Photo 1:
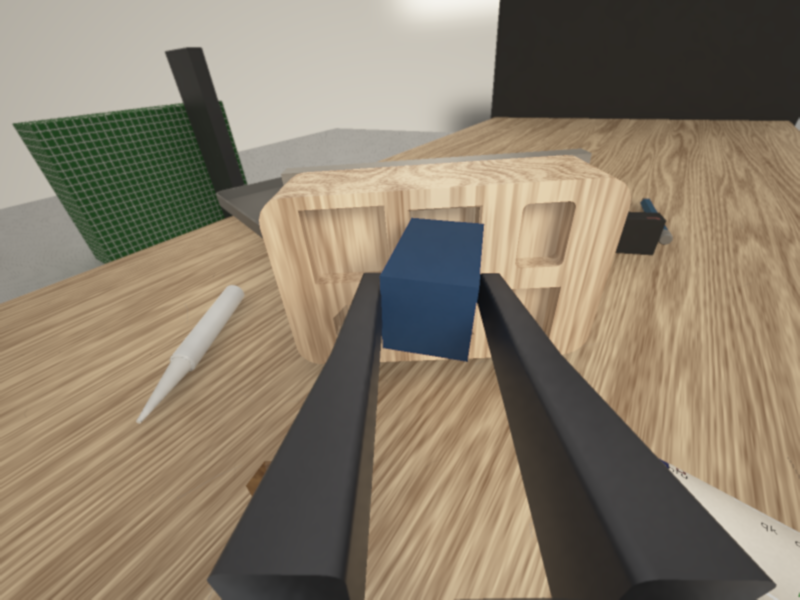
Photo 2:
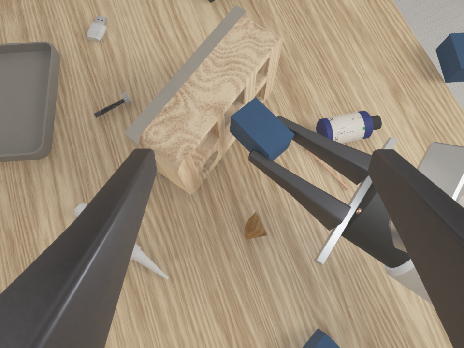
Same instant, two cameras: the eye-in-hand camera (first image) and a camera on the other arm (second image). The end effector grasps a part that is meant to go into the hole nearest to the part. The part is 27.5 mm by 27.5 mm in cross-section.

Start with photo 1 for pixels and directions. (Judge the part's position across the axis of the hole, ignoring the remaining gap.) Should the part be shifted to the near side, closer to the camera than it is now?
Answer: Yes
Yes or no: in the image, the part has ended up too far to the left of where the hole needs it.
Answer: Yes
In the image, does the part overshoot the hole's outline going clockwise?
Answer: Yes.
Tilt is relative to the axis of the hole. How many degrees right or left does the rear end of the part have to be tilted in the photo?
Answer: 12° right.
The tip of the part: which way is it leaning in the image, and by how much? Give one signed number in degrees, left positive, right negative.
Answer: -12°
